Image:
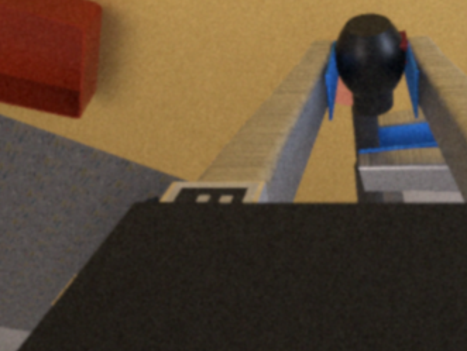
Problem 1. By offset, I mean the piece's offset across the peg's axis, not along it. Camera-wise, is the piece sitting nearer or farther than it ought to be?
nearer
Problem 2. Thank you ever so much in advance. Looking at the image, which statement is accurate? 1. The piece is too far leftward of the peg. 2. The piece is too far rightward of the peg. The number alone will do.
2
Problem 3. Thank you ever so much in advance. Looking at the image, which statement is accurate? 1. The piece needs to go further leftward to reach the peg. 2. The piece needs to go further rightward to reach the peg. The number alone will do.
1
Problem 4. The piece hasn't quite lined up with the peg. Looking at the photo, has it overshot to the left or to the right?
It has overshot to the right.
